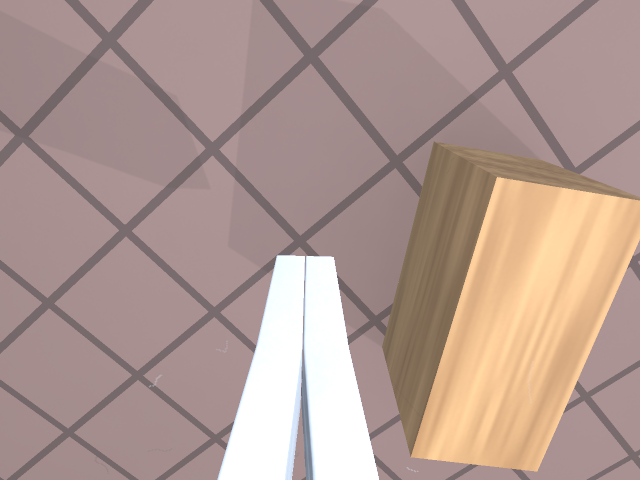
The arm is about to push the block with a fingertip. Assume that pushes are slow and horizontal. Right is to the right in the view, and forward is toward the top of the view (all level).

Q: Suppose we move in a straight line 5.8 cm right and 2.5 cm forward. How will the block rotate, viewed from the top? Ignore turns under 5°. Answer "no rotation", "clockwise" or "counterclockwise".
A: clockwise
